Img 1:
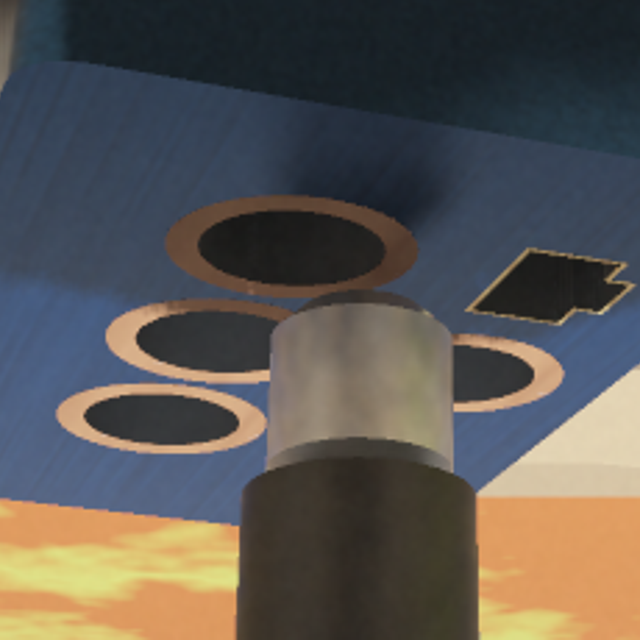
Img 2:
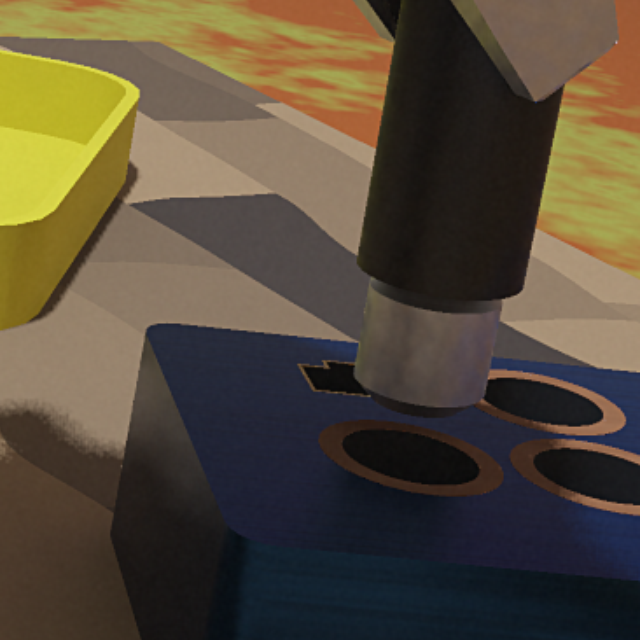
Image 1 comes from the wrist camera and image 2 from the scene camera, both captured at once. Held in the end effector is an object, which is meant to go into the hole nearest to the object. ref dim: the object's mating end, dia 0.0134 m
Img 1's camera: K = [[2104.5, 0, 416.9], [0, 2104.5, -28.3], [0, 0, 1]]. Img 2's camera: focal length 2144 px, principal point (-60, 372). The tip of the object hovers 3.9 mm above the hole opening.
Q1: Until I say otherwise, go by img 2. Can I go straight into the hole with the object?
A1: Not yet. Shift the object 0.8 mm to the right and 6.1 mm nearer to the camera. Then slide it straight in.
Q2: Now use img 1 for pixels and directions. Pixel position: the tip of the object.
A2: (362, 315)
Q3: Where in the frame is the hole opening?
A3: (292, 249)
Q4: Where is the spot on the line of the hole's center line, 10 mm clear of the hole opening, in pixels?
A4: (286, 377)
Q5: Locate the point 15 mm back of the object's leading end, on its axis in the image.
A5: (359, 512)
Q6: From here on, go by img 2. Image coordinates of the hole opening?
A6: (410, 456)
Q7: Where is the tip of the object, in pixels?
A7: (415, 400)
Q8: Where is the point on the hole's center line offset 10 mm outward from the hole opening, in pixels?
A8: (431, 365)
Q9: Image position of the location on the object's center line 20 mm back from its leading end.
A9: (450, 216)
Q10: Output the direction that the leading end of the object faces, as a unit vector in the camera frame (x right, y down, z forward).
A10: [-0.09, 0.93, 0.36]
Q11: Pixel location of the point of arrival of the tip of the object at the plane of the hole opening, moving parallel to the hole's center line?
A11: (407, 435)
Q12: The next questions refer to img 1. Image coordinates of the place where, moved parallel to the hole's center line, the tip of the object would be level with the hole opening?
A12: (363, 267)
